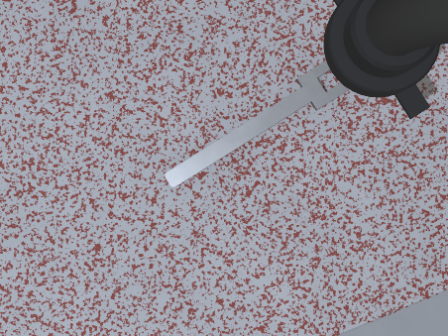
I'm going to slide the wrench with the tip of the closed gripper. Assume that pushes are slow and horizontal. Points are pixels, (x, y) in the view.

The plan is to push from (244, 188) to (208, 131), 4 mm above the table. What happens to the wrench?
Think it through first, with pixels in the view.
In the view, it goes mostly up.
The center of mass is at (262, 122).
The push's line passes left of the center of mass.
Pushing up, left of the center of mass, turns it clockwise.
Answer: It slides, and turns clockwise by about 20° (seen from above).
